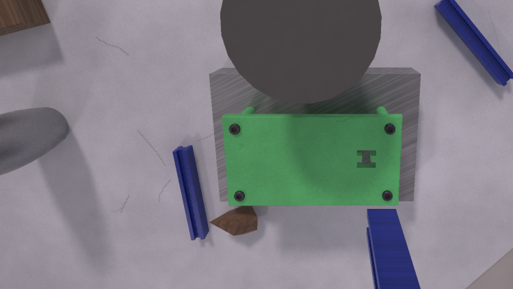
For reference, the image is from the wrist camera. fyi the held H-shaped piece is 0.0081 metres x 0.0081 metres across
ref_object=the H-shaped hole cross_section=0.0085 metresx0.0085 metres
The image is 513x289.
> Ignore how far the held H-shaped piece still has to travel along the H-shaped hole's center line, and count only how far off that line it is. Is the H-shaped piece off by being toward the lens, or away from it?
Toward the lens, 5.9 mm.

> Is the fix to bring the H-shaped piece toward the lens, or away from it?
Away from the lens, 5.9 mm.

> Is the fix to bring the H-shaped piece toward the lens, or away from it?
Away from the lens, 5.9 mm.
